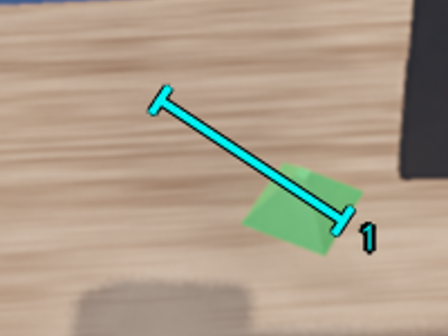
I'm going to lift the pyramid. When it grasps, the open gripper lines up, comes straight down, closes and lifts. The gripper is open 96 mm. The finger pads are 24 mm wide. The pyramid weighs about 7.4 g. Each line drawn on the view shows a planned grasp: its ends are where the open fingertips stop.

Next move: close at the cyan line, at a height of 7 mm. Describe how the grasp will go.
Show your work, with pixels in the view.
Open fingertips: (160, 100) and (342, 220)
Way in: clear.
The fingers overlap it by 11 mm from their tips.
They meet a corner or a slope.
That's too steep for friction to hold.
Answer: It slips out of the fingers as they lift.
